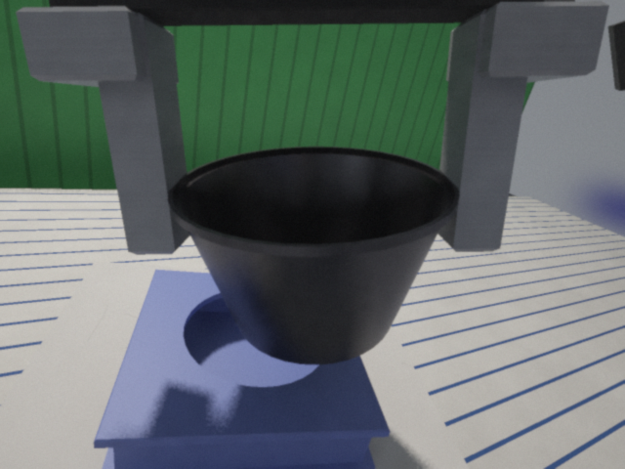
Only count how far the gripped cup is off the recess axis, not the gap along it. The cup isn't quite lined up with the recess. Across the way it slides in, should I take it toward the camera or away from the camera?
away
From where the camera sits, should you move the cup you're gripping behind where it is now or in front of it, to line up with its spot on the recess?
Behind
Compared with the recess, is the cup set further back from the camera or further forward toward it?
Further forward
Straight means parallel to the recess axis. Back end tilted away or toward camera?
toward
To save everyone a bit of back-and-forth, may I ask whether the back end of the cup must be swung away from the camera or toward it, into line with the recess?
Away
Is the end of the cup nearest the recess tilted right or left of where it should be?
right
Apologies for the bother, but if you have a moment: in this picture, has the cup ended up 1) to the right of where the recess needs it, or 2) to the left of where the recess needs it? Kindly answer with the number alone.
1
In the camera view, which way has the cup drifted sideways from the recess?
To the right
